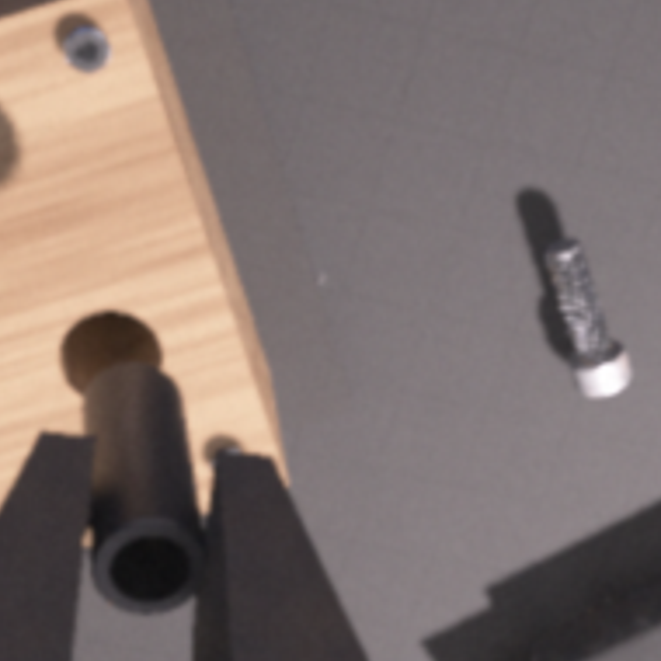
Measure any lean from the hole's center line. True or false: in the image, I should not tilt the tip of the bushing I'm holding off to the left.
True
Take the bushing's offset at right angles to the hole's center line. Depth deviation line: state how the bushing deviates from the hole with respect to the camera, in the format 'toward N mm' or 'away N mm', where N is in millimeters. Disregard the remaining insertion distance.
toward 3.6 mm
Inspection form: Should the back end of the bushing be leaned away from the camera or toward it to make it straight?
The back end should be leaned 4° toward the camera.
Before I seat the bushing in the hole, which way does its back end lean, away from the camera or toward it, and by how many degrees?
Away from the camera, by 4 degrees.
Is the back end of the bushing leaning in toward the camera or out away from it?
away
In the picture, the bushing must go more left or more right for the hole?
More left
